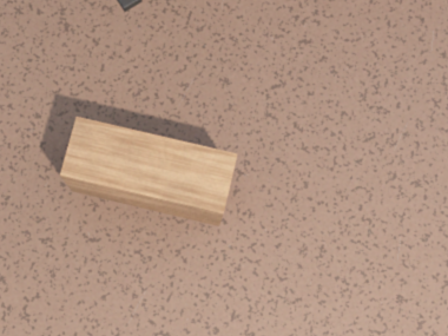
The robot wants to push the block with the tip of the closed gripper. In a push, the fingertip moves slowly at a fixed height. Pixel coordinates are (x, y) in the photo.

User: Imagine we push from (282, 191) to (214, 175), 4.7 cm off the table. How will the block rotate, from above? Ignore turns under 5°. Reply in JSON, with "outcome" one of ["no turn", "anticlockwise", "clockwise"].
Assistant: {"outcome": "no turn"}
